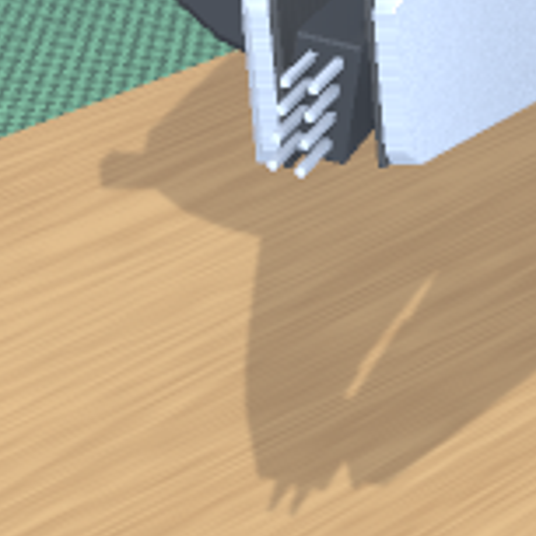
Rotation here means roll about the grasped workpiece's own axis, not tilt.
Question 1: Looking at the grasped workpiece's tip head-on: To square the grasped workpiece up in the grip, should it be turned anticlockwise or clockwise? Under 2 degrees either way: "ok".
Anticlockwise

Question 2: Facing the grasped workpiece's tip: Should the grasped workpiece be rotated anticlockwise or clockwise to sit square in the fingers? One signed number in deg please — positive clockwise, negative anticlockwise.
-14

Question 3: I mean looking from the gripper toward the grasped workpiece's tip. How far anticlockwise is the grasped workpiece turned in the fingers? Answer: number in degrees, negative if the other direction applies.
14
